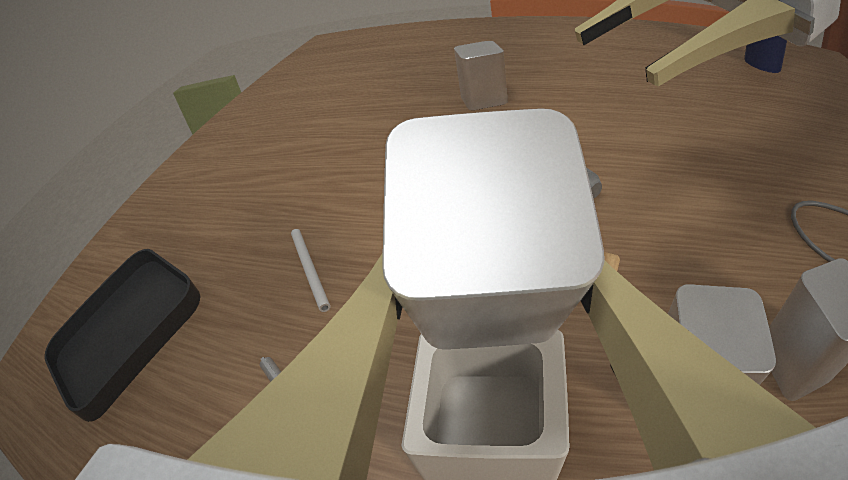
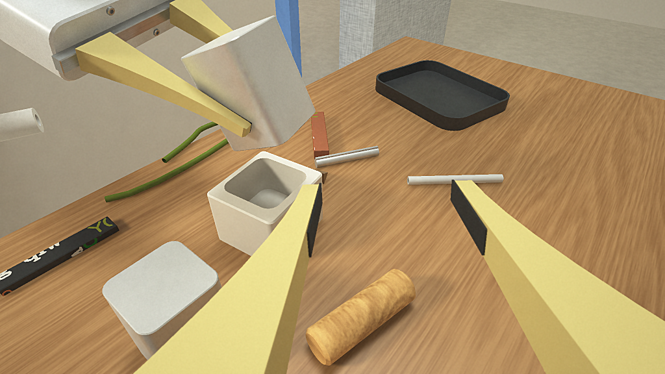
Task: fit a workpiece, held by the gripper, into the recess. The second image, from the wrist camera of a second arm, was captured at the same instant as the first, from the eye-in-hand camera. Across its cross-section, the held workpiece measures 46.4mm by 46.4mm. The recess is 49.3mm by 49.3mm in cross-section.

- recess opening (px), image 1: [485, 390]
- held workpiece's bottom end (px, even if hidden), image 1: [487, 281]
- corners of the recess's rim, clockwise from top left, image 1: [434, 342], [542, 341], [544, 445], [419, 442]
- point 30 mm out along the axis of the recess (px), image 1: [480, 355]
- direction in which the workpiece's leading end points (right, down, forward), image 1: [0.13, 0.40, 0.91]
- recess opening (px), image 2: [266, 181]
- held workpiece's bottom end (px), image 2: [274, 130]
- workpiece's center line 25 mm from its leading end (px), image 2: [257, 95]
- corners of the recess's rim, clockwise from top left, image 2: [219, 188], [261, 155], [310, 174], [271, 212]
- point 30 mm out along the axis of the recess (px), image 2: [261, 148]
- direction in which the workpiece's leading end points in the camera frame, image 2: [0.36, 0.80, 0.49]
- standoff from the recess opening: 51.9 mm
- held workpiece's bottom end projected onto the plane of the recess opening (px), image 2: [281, 190]
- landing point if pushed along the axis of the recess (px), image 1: [493, 357]

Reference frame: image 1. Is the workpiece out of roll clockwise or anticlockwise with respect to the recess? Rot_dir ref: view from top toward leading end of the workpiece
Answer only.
anticlockwise

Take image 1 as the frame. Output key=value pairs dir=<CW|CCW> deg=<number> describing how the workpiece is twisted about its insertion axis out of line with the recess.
dir=CCW deg=5

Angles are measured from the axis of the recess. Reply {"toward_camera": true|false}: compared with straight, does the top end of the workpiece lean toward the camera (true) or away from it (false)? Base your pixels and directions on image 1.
{"toward_camera": true}

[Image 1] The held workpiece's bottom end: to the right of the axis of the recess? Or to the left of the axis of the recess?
right

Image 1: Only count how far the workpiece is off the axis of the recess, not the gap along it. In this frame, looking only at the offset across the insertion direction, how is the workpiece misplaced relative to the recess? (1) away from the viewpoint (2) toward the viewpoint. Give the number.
1

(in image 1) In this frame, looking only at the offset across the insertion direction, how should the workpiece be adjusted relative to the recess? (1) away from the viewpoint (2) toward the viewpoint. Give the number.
2

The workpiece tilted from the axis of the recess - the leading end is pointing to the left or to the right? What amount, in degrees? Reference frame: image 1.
1° left

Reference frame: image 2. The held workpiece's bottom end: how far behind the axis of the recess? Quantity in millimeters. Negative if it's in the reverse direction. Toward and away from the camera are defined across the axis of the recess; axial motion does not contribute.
-13.6

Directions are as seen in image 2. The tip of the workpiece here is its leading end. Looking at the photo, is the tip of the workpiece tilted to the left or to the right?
To the right.

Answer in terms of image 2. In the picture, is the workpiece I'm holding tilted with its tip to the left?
No
